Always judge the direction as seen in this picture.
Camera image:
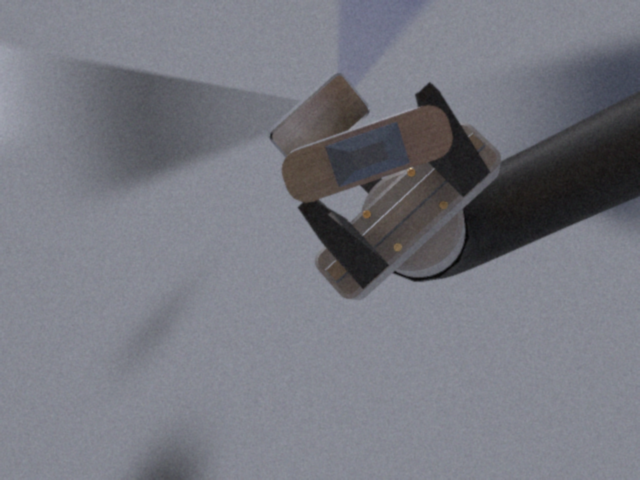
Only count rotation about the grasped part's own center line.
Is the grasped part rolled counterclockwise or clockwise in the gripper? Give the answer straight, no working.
clockwise
